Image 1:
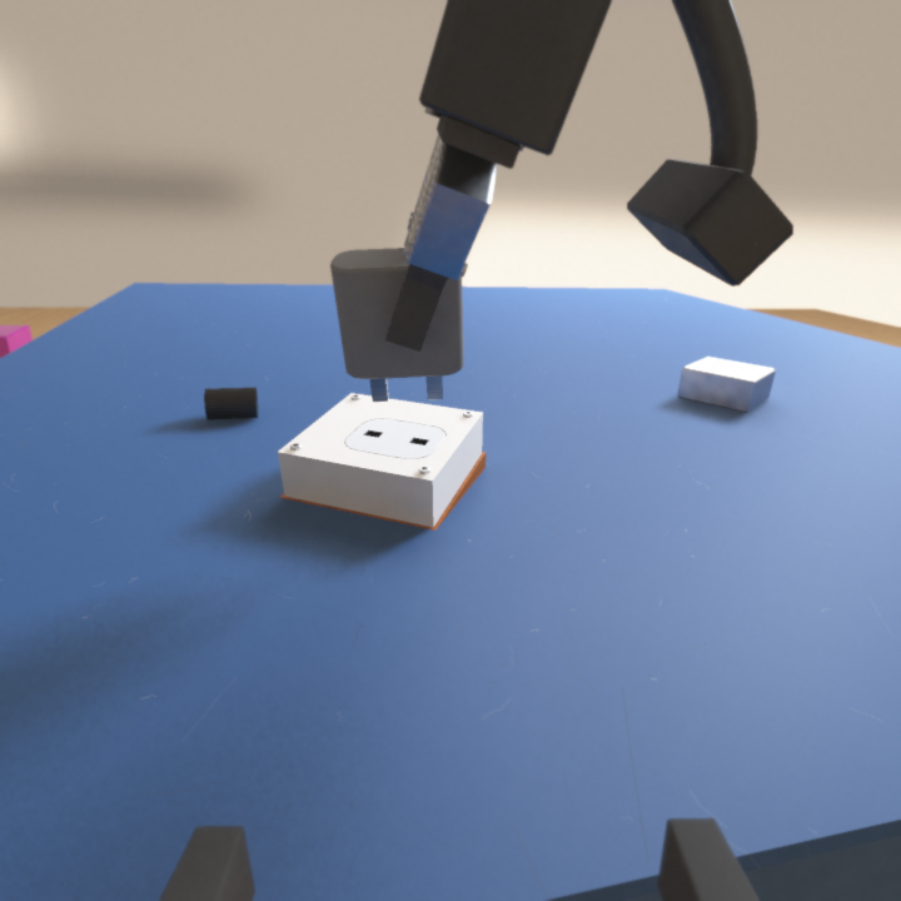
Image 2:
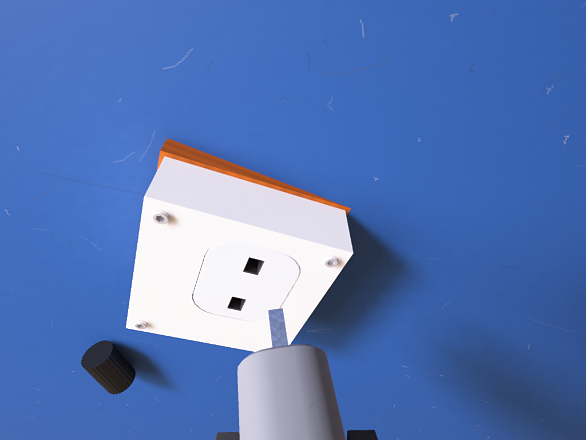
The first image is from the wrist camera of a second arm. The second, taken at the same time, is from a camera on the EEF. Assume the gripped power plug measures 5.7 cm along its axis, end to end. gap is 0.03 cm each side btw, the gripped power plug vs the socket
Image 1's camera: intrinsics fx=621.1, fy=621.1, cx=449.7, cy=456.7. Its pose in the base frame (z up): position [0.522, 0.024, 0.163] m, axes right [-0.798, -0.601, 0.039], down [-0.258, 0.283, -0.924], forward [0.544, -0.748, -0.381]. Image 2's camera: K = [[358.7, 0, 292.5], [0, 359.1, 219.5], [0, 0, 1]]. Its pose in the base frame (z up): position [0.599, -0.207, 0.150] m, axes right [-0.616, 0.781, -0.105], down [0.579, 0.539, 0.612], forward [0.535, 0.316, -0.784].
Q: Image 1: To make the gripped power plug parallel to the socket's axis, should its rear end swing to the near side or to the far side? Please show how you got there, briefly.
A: If it were straight, the gripped power plug would be seen about 66° from end-on
It's seen about 59° from end-on
Its rear end leans 66 - 59 = 7° to the near side, so its tip points to the far side
Answer: far side
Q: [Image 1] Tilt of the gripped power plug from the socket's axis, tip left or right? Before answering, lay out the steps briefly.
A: Tip at (408, 398)
50 mm back along its center line: (397, 278)
If it were straight, that would be at (403, 272)
The difference has a component of 5.6 px left
At about 2.79 px/mm, that's 5.6 / 2.79 = 2.0 mm
Its rear end leans asin(2.0 / 50) = 2° that way, so its tip points right
Answer: right
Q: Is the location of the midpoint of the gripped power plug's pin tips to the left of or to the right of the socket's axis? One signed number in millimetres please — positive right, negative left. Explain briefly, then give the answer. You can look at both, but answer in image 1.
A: Tip at (408, 398), socket at (395, 437)
Gap along the axis ≈ 23.8 mm
Pushed straight in, it lands at (410, 450)
Its miss has a component of 13.6 px right
Scale that way ≈ 2.33 px/mm
Offset = 13.6 / 2.33 = 5.8 mm
Answer: 5.8
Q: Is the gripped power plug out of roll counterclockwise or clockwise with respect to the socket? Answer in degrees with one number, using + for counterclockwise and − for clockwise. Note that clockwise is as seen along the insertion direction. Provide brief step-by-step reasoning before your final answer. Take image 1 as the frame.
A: Across its tip, its midline runs from (372, 400) to (443, 397)
Matched to the socket, that would run from (376, 393) to (440, 404)
So it's rolled about 21° counterclockwise
Answer: 21
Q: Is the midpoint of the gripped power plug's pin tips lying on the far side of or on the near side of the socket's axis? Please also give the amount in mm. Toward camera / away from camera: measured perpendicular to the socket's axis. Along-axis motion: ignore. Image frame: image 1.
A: near side, 12.8 mm
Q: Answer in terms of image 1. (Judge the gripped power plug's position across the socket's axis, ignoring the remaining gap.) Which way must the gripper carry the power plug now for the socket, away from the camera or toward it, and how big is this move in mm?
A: Away from the camera, 12.8 mm.
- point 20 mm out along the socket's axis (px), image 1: (393, 395)
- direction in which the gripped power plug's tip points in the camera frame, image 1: [0.03, 0.80, 0.60]
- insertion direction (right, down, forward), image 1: [0.00, 0.87, 0.49]
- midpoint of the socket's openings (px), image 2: (244, 286)
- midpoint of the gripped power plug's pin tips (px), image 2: (277, 335)
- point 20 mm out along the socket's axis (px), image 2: (238, 336)
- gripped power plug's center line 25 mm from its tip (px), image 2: (289, 428)
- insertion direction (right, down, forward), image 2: [-0.01, -0.65, 0.76]
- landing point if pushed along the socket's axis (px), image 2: (278, 273)
